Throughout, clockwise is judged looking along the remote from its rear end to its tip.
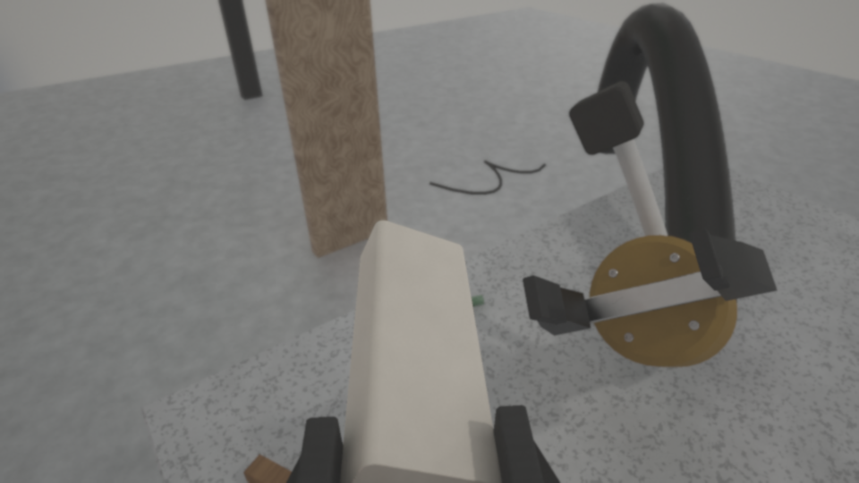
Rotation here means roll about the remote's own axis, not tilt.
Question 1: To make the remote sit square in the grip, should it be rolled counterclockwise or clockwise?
counterclockwise
